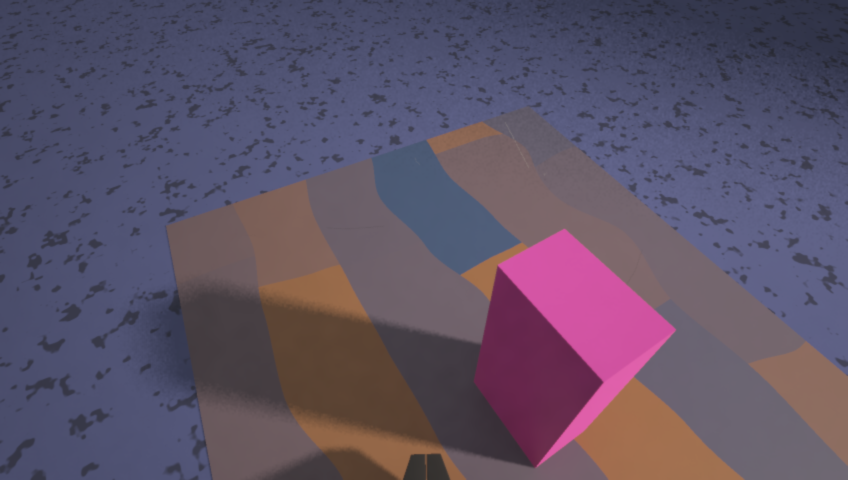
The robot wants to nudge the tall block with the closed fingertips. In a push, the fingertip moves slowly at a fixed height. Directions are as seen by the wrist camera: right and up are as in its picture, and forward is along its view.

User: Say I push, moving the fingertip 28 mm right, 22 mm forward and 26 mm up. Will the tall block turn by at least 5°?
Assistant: Yes.
